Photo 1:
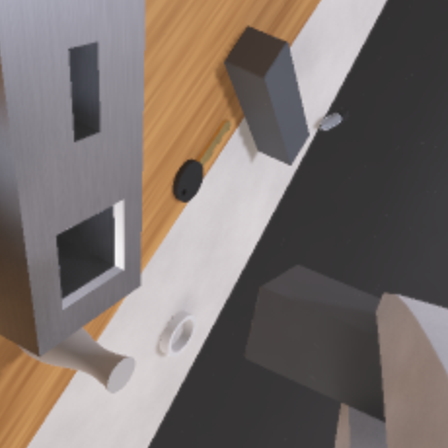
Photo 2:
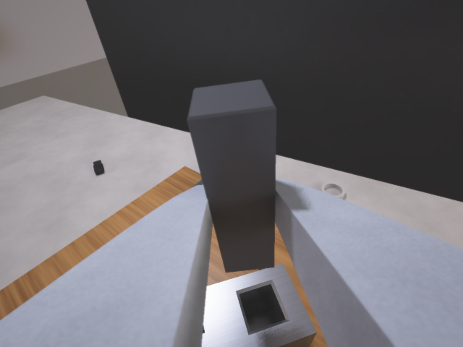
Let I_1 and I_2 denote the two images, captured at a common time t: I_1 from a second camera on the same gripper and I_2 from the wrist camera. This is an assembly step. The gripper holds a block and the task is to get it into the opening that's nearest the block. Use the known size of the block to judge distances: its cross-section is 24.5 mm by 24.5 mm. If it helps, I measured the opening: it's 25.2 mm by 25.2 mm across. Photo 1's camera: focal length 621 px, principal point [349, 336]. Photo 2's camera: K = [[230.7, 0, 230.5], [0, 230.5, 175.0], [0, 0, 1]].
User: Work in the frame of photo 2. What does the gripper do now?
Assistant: Tilt the block's rear end 3° right, pivoting on its tip. Twist it 13° counterclockwise, as seen from its rear end. Move the block 9.4 mm right and 3.1 mm towards the camera. Then push it straight in.
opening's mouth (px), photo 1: [93, 254]
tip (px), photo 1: [270, 309]
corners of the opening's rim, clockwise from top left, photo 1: [61, 238], [119, 207], [119, 268], [66, 302]
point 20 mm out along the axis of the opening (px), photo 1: [143, 280]
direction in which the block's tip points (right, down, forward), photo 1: [-0.90, -0.39, 0.21]
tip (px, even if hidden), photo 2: [247, 249]
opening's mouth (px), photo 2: [261, 304]
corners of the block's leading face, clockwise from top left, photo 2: [225, 234], [264, 229], [272, 267], [227, 271]
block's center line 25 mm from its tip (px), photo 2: [243, 219]
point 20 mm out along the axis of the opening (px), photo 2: [262, 292]
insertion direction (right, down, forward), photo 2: [0.05, 0.77, 0.63]
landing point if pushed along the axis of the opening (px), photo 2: [248, 299]
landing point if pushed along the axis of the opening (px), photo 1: [106, 227]
